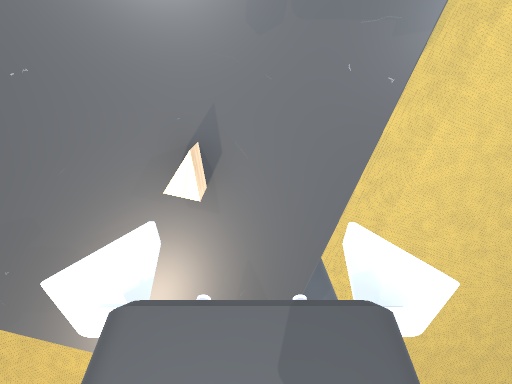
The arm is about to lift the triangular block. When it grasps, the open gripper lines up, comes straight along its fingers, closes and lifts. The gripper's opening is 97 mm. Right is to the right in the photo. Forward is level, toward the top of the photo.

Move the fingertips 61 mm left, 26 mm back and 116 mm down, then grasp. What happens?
The fingers miss it, and close on air.
